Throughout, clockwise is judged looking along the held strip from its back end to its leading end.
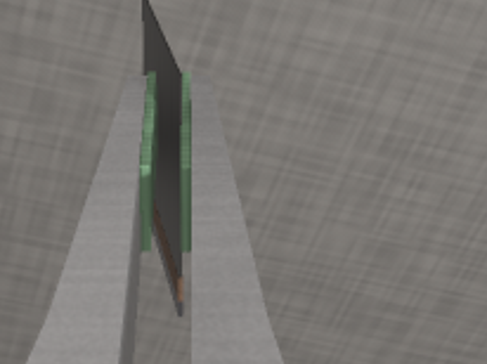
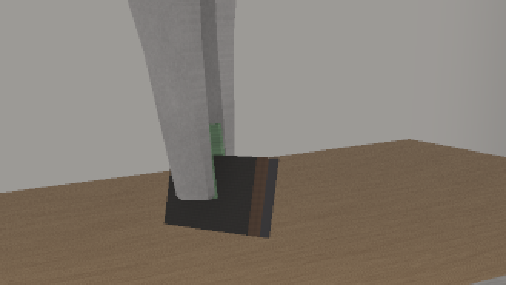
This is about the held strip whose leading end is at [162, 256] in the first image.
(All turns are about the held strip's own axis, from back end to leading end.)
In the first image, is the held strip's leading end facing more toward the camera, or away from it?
away
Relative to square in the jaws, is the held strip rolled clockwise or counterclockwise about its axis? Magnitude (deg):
counterclockwise, 15.8 deg
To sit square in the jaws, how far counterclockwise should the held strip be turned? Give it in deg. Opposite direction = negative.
-15.8
